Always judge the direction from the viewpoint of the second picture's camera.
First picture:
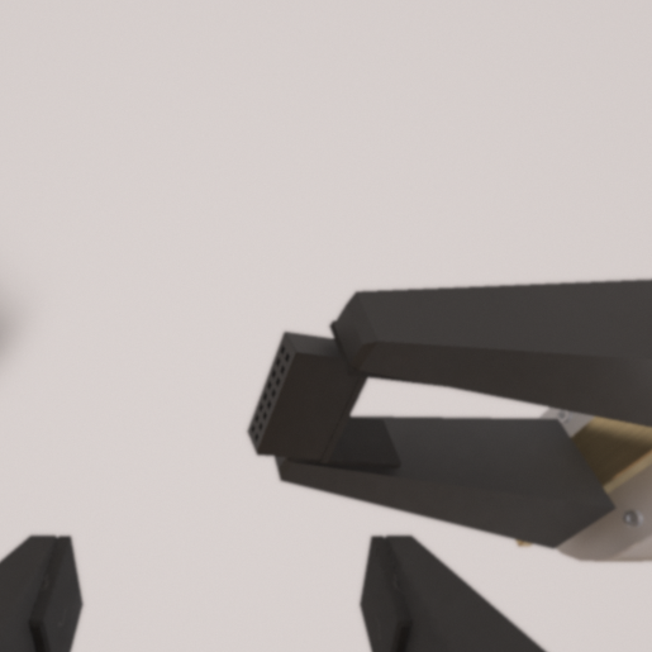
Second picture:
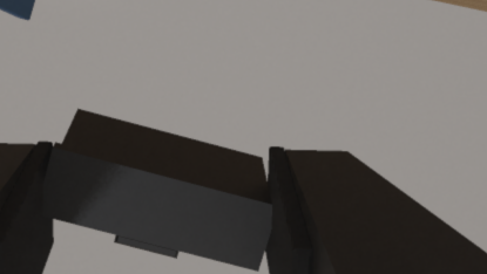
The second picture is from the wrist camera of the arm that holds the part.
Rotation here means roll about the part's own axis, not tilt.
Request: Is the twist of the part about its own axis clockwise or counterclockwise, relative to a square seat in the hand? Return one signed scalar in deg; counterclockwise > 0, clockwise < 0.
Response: -14
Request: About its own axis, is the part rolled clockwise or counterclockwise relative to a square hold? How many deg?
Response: 14° clockwise
